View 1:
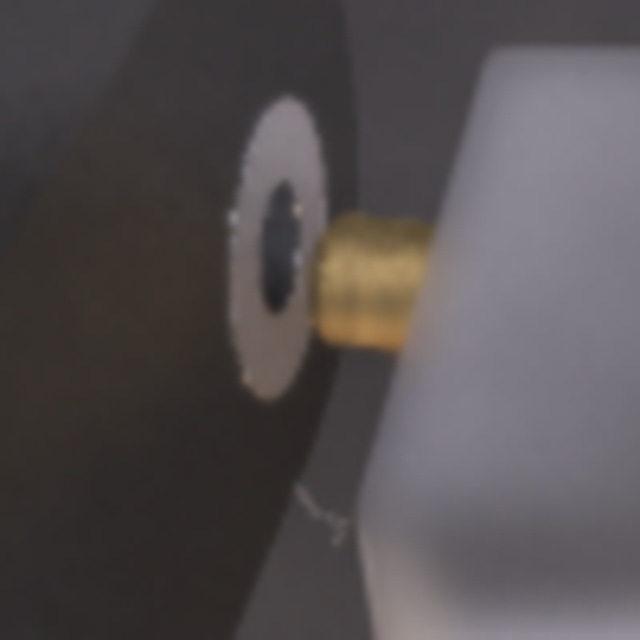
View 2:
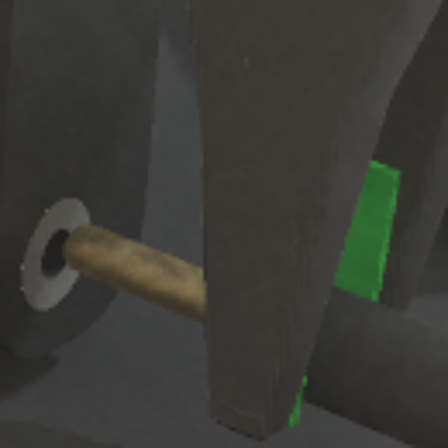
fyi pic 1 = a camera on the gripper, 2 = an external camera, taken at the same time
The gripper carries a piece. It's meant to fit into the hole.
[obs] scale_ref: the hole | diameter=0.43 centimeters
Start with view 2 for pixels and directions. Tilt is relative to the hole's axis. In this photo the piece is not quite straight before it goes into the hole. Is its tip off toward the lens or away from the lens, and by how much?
Away from the lens, 5°
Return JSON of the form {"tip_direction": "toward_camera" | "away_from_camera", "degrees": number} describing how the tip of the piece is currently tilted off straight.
{"tip_direction": "away_from_camera", "degrees": 5}
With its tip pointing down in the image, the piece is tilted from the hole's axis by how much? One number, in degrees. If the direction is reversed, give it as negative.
-2
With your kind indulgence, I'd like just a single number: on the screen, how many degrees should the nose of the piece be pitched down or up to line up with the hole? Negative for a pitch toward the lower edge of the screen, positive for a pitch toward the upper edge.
-2°
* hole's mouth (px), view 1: (279, 247)
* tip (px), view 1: (318, 274)
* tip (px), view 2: (74, 244)
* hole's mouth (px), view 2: (56, 253)
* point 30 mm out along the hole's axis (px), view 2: (381, 368)
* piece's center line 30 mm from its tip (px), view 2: (383, 369)
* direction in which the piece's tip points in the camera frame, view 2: [-0.74, -0.30, 0.60]
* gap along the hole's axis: 1.7 mm
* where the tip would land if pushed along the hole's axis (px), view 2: (57, 238)
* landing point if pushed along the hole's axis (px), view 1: (266, 272)
